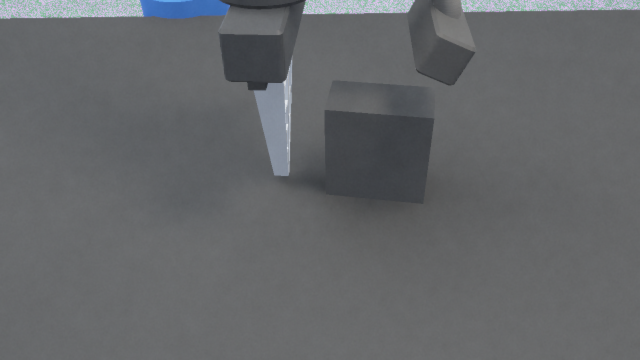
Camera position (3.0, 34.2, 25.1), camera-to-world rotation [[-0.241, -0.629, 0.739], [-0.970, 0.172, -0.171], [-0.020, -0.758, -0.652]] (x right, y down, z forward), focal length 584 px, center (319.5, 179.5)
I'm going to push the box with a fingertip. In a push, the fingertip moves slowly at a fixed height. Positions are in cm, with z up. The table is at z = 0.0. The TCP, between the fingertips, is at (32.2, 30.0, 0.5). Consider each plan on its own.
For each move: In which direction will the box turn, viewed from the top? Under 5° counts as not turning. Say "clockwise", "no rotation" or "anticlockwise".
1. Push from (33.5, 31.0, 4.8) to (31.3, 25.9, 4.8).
no rotation
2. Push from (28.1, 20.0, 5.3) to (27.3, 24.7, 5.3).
clockwise
